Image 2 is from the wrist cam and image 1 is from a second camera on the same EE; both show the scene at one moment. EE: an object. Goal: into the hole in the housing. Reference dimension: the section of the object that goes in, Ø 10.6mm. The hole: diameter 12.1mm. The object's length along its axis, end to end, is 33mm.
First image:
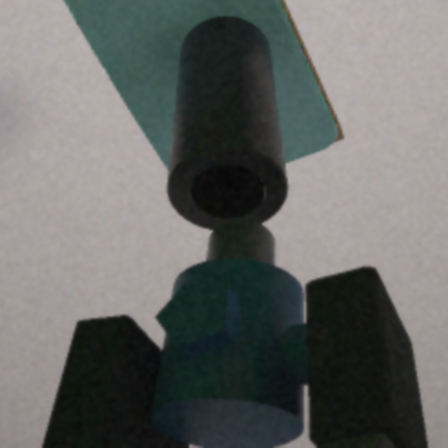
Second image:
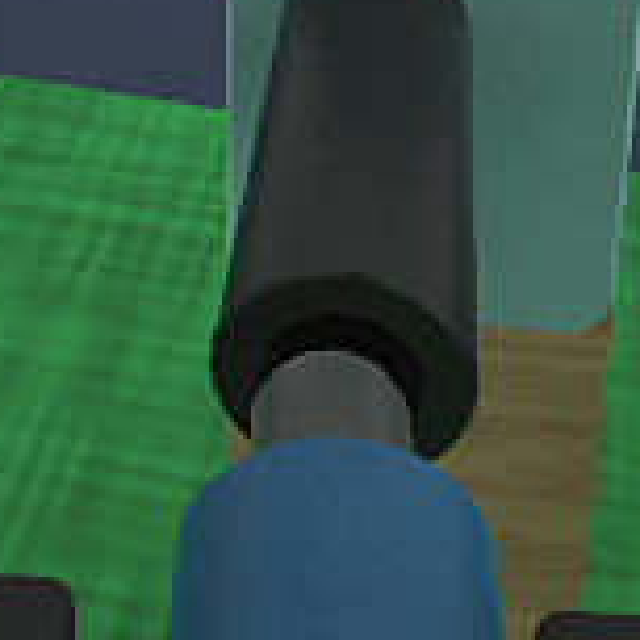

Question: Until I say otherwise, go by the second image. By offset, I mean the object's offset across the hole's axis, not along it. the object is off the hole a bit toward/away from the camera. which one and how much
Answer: toward, 4.6 mm
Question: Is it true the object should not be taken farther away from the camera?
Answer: No
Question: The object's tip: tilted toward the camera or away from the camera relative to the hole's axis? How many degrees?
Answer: Away, 2°
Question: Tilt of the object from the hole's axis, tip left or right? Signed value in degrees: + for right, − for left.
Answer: -6
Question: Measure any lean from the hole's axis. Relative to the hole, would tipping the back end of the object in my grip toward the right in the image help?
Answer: No
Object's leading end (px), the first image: x=242, y=237
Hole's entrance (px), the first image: x=227, y=192
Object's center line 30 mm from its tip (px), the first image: x=228, y=407
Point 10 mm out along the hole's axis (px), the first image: x=228, y=237
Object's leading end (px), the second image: x=329, y=406
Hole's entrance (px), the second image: x=342, y=382
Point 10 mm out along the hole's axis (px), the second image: x=330, y=507
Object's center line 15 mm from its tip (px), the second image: x=335, y=625
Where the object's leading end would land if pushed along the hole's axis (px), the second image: x=337, y=331
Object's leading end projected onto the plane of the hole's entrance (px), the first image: x=241, y=210
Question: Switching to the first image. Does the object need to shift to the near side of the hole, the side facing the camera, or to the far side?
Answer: near
